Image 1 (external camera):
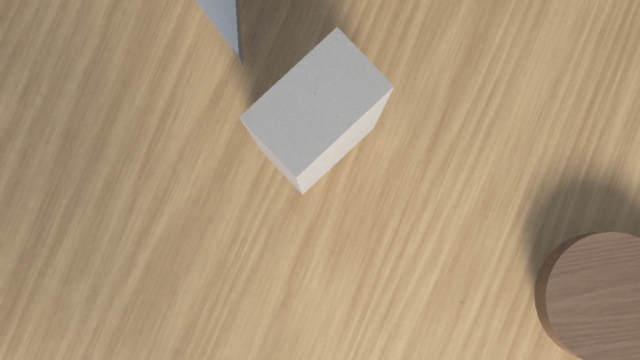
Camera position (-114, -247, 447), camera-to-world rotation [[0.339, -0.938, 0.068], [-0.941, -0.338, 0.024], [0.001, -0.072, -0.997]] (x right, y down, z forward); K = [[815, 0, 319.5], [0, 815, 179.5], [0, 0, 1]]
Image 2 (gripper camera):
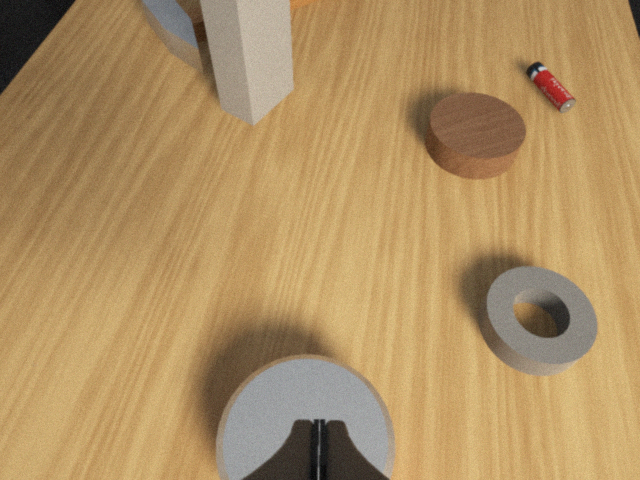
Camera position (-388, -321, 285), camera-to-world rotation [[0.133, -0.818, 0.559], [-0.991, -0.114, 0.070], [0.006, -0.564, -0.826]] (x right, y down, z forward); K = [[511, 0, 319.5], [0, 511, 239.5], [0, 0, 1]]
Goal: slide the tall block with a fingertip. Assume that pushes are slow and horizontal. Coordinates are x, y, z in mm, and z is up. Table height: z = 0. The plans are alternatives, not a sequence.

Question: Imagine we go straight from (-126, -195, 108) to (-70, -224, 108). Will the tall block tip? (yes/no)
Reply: yes

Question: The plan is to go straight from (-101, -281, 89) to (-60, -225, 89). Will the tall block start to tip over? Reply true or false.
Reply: true

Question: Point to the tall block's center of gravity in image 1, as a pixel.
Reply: (317, 123)
